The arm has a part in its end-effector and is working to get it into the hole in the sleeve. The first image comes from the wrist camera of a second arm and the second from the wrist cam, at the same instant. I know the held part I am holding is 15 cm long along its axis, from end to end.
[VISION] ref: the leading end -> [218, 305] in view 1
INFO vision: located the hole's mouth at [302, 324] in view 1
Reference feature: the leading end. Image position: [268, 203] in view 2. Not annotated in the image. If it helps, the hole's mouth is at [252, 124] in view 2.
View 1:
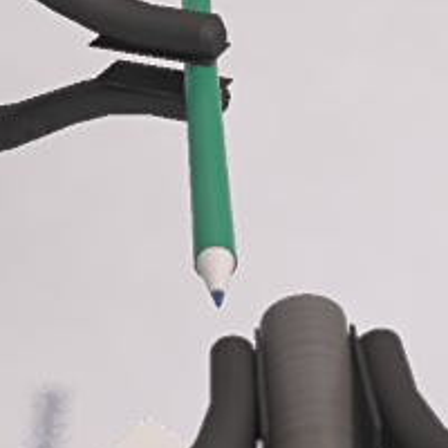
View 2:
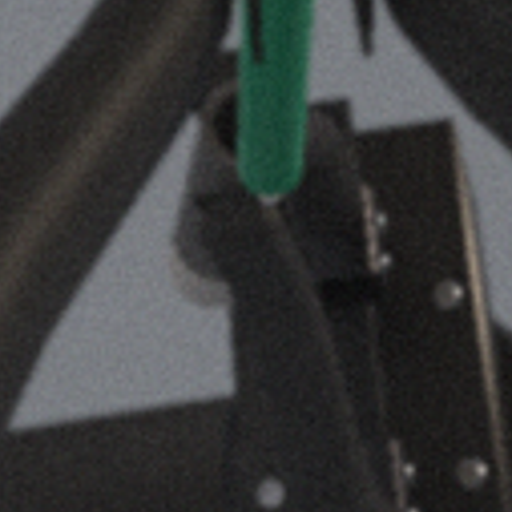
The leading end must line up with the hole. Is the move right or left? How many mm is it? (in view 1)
right, 13.2 mm

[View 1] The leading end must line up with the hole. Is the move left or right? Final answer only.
right

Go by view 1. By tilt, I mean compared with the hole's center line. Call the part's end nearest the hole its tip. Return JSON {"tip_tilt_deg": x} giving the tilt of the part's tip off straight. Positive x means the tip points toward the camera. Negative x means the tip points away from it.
{"tip_tilt_deg": 7}

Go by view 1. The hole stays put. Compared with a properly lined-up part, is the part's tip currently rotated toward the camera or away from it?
The tip is rotated 7° toward the camera.

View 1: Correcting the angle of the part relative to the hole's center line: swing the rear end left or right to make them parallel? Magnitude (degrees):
right, 2 degrees

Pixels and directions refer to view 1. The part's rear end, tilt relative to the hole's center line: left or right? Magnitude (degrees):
left, 2 degrees
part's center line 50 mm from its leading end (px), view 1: [207, 151]
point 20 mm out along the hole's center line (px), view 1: [294, 240]
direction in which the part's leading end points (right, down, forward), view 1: [0.06, 0.69, -0.72]
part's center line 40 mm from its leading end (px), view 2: [274, 67]
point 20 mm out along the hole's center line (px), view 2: [273, 53]
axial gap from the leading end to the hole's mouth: 4.7 mm
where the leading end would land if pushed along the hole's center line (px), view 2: [263, 218]
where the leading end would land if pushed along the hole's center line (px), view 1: [219, 326]

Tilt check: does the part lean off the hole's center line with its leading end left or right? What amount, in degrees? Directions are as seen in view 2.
right, 6 degrees

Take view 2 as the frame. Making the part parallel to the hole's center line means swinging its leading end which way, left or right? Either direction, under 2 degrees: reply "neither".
left

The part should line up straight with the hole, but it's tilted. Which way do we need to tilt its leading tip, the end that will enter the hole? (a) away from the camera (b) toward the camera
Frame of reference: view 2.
b
